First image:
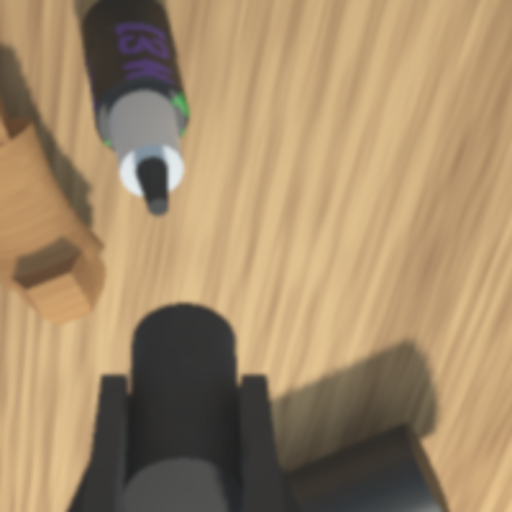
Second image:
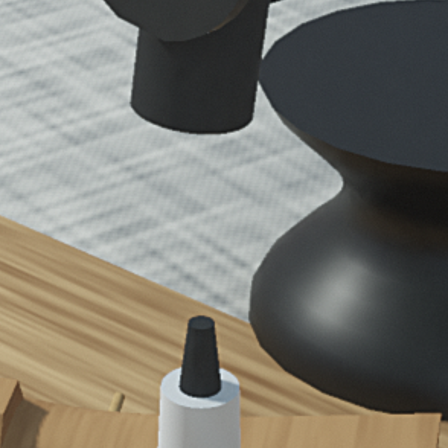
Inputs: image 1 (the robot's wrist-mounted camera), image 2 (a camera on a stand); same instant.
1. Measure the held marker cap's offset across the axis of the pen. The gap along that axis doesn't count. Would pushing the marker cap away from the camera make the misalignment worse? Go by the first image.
Yes
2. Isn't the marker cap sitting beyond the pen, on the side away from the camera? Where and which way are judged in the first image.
Yes
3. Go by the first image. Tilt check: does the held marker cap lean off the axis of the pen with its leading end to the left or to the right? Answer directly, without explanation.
right
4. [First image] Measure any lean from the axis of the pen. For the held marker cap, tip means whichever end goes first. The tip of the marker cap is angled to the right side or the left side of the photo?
It is angled to the right side.
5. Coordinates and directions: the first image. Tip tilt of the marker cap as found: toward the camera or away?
As found, the tip is tilted 4° away from the camera.
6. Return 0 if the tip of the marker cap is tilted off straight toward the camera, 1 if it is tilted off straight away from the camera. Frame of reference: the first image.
1
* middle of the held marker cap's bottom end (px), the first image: (183, 342)
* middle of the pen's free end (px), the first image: (158, 207)
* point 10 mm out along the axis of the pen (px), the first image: (166, 251)
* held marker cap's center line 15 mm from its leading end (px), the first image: (183, 421)
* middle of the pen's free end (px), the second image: (201, 322)
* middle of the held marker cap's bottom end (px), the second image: (191, 111)
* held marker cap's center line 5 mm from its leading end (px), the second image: (196, 69)
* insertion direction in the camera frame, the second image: [-0.01, 0.84, 0.54]
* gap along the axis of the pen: 26.9 mm
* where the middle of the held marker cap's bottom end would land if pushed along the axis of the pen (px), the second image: (189, 319)
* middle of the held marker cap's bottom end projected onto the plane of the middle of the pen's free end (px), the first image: (160, 216)
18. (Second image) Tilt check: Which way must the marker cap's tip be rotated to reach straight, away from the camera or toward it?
The tip must be rotated 5° away from the camera.
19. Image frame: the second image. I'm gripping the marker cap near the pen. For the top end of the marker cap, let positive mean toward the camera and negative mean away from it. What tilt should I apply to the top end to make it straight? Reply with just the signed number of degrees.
5
